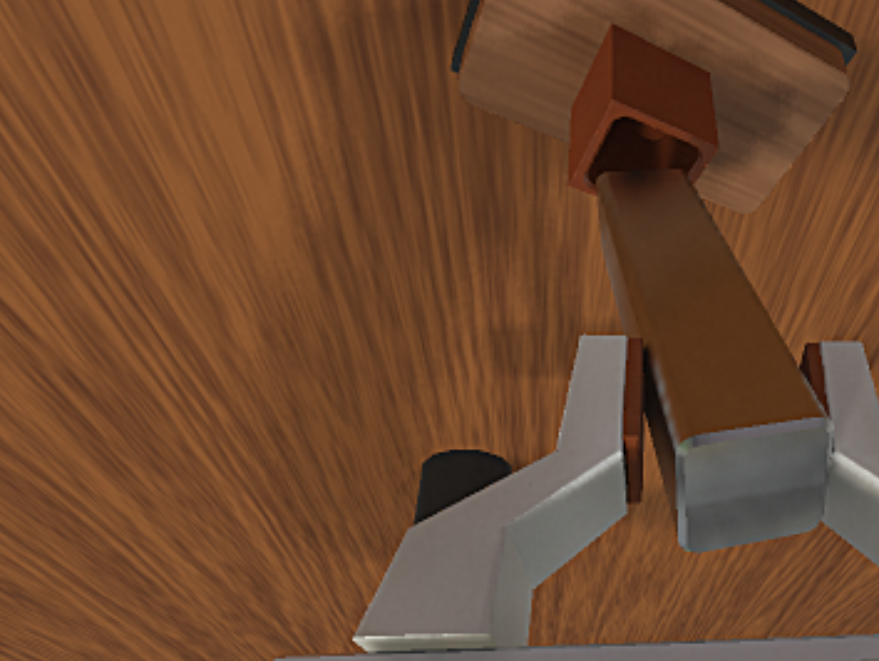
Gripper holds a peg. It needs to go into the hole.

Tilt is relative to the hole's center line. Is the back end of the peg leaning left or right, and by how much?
Right, 7.9°
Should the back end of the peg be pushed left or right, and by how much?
Left, 7.9°
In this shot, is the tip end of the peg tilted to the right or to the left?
It's tilted to the left.
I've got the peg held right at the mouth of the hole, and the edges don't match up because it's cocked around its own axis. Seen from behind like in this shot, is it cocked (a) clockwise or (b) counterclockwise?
b
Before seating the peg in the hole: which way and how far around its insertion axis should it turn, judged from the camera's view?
clockwise 26.3°
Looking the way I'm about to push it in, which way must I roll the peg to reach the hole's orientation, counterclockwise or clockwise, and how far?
Clockwise, 26.3°.
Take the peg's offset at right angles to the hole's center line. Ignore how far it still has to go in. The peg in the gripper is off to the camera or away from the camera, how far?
Away from the camera, 2 mm.
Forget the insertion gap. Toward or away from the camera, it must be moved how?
Toward the camera
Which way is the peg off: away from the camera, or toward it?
away
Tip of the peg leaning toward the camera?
No
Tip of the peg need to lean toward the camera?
Yes
